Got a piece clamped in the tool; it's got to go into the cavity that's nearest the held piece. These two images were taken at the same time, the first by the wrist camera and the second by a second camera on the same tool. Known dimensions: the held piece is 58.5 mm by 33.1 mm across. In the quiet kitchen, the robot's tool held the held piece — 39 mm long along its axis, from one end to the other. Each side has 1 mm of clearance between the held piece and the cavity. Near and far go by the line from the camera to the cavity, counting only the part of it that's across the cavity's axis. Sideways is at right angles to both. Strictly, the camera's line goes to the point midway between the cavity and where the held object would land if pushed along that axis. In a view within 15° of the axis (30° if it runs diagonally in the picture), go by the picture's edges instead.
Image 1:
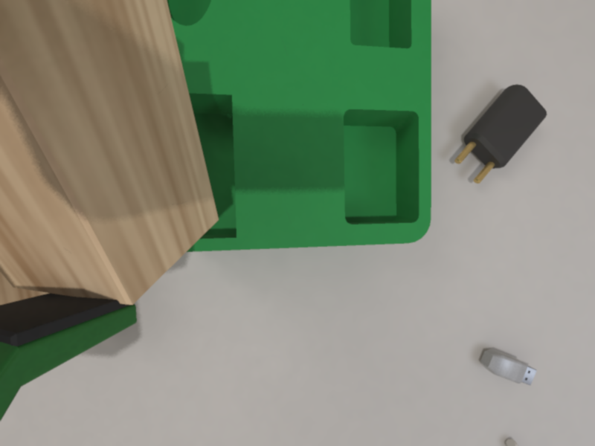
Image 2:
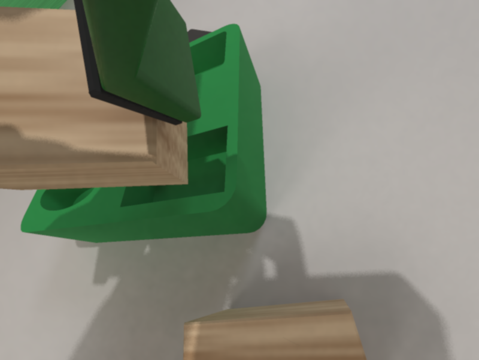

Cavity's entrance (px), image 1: (191, 167)
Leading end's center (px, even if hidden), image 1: (148, 129)
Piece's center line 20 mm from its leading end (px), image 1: (86, 143)
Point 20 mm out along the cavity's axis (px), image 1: (173, 155)
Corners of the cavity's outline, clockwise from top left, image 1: (143, 91), (232, 94), (236, 237), (150, 240)
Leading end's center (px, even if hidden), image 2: (110, 144)
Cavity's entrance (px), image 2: (172, 167)
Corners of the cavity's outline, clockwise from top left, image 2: (136, 150), (227, 125), (224, 191), (119, 207)
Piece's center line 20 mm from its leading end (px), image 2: (71, 123)
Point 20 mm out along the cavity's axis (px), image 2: (140, 145)
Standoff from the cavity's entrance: 29 mm
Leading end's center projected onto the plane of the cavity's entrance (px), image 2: (162, 175)
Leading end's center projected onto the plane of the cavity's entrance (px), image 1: (181, 153)

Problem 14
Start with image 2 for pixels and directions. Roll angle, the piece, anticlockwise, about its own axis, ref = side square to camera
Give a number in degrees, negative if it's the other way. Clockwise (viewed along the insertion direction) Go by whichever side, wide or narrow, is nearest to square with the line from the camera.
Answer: 31

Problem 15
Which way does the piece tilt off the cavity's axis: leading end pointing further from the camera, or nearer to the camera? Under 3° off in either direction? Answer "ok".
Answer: Further

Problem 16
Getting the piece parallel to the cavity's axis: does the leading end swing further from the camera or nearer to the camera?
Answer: Nearer

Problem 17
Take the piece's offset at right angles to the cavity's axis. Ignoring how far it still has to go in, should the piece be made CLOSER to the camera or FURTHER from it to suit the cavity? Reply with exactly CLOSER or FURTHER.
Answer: CLOSER

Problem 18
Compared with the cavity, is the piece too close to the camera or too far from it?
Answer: Too far
